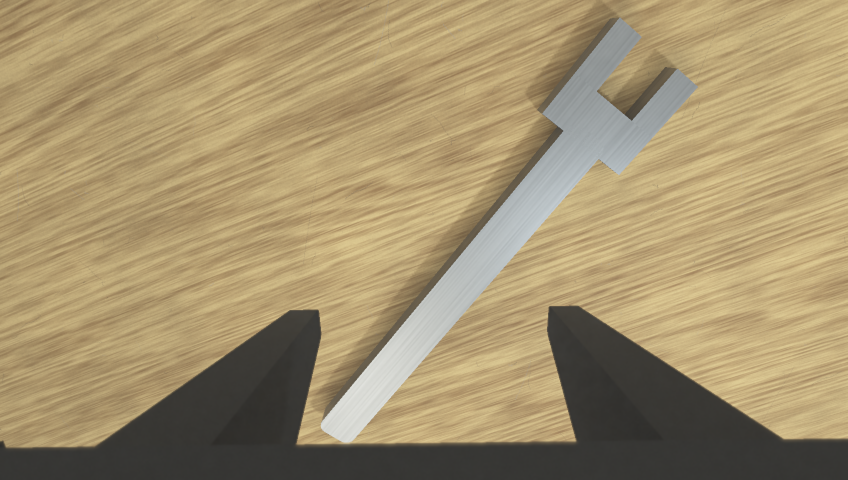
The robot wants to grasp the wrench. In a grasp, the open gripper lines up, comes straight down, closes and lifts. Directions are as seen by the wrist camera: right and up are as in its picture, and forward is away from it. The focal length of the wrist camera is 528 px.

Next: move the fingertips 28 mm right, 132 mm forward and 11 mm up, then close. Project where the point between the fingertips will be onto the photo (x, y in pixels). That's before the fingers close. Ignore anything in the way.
[486, 256]

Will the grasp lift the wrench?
No

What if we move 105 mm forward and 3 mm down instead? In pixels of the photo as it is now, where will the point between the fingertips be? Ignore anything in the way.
[429, 289]

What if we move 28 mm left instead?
[309, 320]
